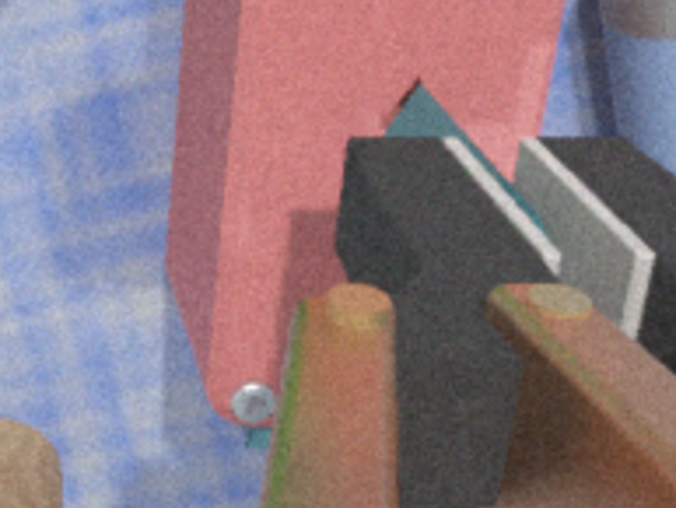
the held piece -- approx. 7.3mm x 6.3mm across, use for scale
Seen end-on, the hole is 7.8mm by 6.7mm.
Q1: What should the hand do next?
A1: It's lined up and straight, so slide it straight in.
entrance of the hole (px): (413, 113)
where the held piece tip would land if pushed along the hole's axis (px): (413, 112)
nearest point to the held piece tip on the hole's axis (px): (416, 116)
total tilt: 0°
